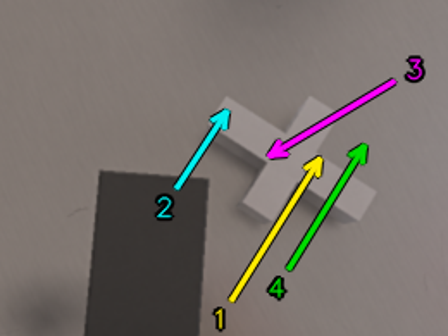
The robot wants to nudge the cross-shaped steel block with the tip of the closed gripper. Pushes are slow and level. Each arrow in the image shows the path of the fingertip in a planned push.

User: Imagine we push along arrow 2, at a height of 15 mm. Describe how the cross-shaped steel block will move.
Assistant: It slides, and turns clockwise by about 25° (seen from above).
